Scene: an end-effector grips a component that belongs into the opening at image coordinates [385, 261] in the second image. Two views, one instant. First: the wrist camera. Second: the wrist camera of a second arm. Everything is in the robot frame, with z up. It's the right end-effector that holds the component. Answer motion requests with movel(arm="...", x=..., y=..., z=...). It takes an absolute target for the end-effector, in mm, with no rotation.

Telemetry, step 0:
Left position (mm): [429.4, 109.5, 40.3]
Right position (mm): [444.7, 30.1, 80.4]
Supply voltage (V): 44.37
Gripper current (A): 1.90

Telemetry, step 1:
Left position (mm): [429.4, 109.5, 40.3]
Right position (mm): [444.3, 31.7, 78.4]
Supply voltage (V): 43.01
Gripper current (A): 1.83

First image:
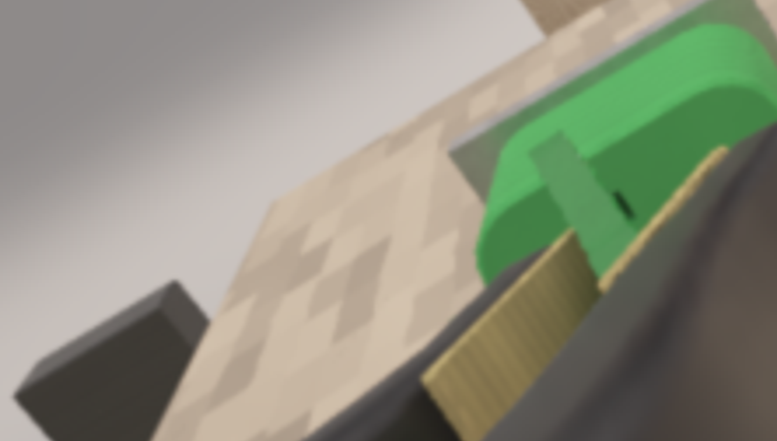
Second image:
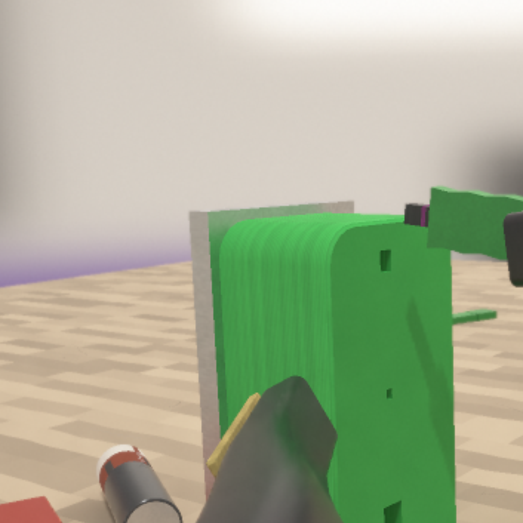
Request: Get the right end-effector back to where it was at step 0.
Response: movel(arm="right", x=444.7, y=30.1, z=80.4)
